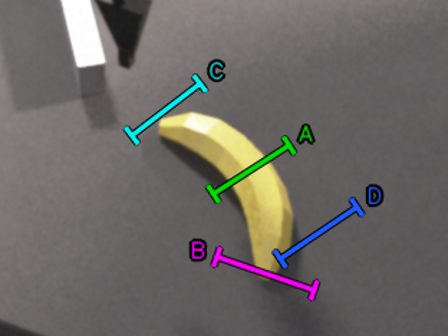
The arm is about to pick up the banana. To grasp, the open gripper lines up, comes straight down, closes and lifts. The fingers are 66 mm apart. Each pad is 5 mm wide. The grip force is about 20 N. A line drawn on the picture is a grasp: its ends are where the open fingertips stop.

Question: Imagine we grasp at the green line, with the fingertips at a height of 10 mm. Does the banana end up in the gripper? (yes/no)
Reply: yes
